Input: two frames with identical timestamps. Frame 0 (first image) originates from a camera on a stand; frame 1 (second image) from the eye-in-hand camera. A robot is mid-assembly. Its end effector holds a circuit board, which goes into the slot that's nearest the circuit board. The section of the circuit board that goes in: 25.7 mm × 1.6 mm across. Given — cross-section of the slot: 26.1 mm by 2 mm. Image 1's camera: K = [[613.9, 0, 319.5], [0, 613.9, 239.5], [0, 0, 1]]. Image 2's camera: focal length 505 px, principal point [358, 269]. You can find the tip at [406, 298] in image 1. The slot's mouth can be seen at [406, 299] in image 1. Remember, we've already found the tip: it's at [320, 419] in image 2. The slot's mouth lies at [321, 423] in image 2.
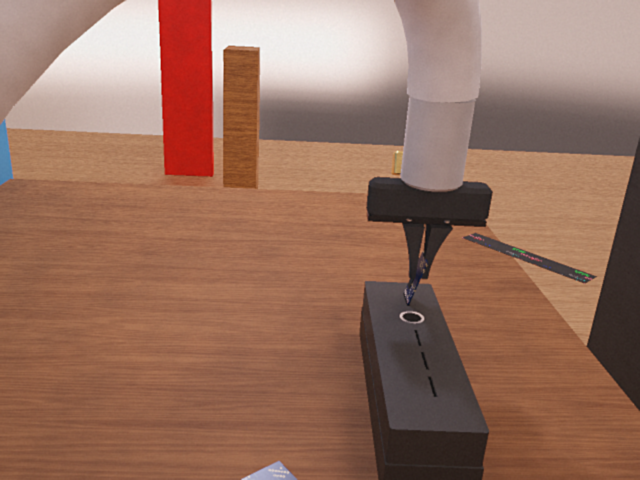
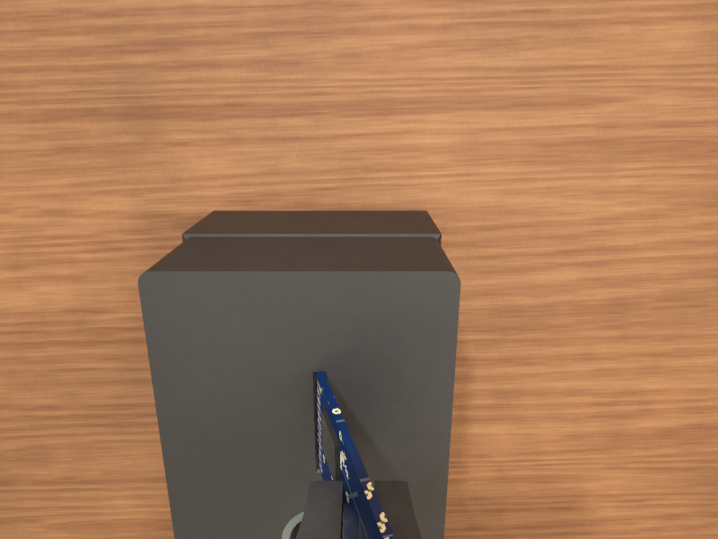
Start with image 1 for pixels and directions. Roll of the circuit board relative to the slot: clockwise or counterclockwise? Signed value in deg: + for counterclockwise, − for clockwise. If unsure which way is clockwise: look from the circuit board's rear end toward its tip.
0
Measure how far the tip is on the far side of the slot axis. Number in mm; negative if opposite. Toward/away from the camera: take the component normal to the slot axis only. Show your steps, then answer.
Image 1: tip at [406, 298], slot at [406, 299]
Image 2: tip at [320, 419], slot at [321, 423]
Let g be the gap along the axis, d the offset away from image 1's camera, and s the offset to the right in image 1
s ≈ -0.3 mm
In image 1 it looks 1.1 mm out along the axis: 0.89 g + 0.45 d = 1.1
In image 2 it looks -0.9 mm out along the axis: 0.58 g - 0.81 d + 0.06 s = -0.9
Solving: g = 0.5 mm, d = 1.4 mm
So: 1.4
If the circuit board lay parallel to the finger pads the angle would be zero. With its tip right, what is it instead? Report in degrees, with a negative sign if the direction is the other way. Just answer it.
-16
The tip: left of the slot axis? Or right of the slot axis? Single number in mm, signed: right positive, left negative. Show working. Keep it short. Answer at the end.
Tip at [406, 298], slot at [406, 299]
Gap along the axis ≈ 0.5 mm
Pushed straight in, it lands at [406, 298]
Its miss has a component of 0.3 px left
Scale that way ≈ 1.04 px/mm
Offset = 0.3 / 1.04 = 0.3 mm
So: -0.3
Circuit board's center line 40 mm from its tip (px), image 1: [422, 262]
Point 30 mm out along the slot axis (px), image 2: [309, 526]
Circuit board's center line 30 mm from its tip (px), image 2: [356, 518]
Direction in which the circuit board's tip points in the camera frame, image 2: [-0.28, -0.31, 0.91]
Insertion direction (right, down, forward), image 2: [0.00, -0.31, 0.95]
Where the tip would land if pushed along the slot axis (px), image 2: [321, 418]
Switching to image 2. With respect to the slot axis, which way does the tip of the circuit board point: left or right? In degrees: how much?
Left, 16 degrees
